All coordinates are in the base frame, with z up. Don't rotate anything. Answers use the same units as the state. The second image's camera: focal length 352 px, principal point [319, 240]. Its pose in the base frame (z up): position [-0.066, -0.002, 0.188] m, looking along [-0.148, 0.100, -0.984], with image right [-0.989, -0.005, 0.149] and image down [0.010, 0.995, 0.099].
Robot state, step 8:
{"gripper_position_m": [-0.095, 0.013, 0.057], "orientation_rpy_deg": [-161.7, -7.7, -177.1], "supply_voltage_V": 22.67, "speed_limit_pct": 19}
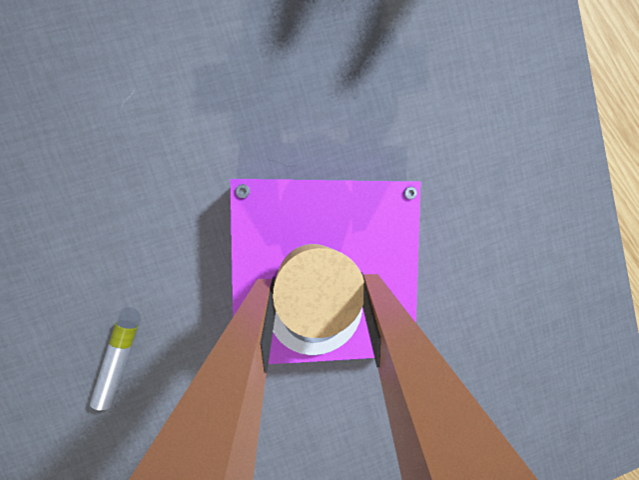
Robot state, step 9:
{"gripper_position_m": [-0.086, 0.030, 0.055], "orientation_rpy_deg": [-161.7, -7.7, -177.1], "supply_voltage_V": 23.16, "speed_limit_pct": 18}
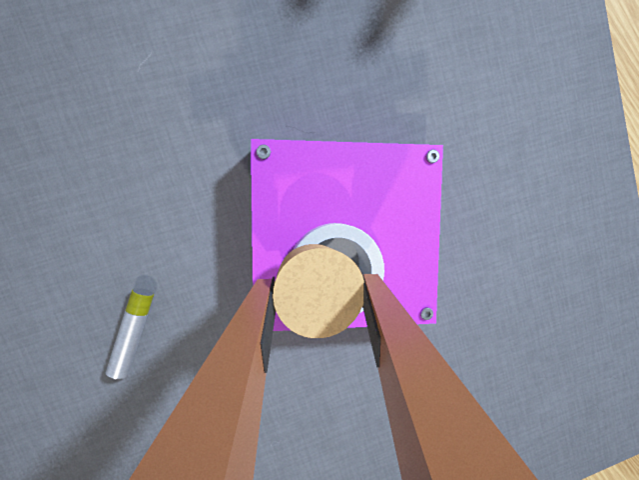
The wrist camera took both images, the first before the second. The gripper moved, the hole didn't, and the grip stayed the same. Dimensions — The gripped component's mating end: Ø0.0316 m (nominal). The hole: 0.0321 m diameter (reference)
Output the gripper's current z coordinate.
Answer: 0.055

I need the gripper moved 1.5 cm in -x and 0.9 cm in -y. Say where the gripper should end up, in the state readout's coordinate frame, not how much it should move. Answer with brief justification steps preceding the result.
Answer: Now at [-0.086, 0.030, 0.055]
Move by [-0.015, -0.009, 0.000]
x: -0.086 - 0.015 = -0.101
y: 0.030 - 0.009 = 0.021
z: 0.055 + 0.000 = 0.055
So: [-0.101, 0.021, 0.055]

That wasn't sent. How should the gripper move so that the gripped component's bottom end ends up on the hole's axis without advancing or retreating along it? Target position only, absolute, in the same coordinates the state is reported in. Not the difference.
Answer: [-0.099, 0.030, 0.055]
